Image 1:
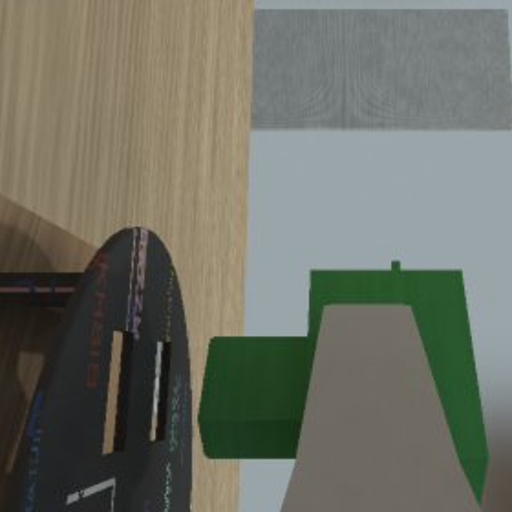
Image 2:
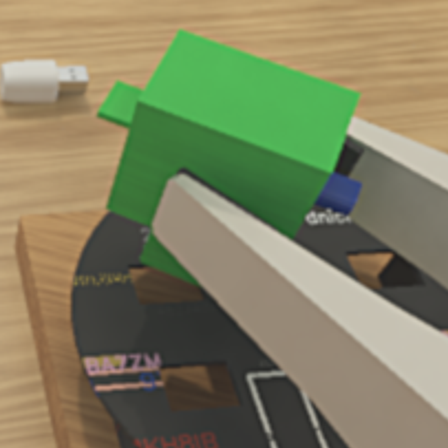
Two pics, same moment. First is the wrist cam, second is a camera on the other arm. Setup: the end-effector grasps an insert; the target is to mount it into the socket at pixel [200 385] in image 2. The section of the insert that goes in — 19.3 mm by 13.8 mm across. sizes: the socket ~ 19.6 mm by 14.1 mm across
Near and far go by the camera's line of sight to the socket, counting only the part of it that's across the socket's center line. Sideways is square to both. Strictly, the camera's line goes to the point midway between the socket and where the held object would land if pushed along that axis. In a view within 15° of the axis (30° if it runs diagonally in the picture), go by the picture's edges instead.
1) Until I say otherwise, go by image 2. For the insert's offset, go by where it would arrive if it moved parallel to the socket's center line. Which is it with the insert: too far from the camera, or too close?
Too far from the camera, 29 mm.
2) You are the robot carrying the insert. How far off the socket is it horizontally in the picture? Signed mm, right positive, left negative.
-19 mm
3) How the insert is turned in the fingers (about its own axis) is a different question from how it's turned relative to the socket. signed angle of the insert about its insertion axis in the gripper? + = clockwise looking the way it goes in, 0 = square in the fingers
-18°
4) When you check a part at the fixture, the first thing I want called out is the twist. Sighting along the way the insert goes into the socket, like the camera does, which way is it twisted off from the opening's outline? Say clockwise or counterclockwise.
clockwise
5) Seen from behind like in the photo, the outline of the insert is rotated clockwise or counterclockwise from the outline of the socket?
clockwise
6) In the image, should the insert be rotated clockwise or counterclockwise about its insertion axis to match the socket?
counterclockwise
